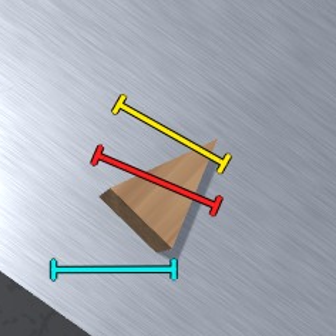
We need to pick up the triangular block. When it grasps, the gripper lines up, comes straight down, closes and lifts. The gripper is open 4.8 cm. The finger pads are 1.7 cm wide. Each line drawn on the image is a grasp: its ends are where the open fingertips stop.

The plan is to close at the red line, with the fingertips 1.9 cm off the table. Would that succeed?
No
